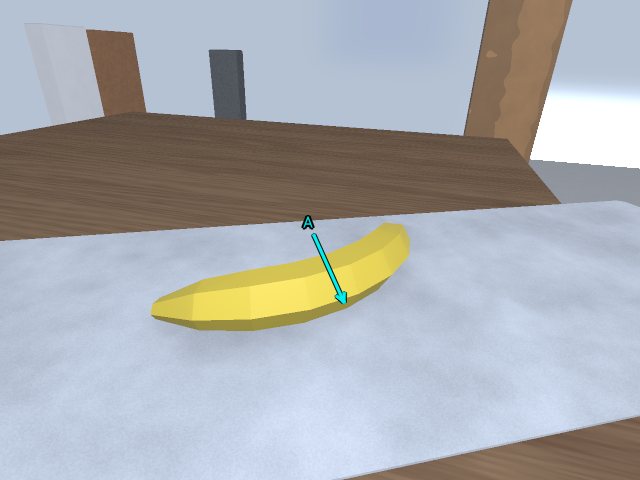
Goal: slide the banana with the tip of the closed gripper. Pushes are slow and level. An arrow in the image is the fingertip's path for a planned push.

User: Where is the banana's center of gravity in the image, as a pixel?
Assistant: (327, 273)
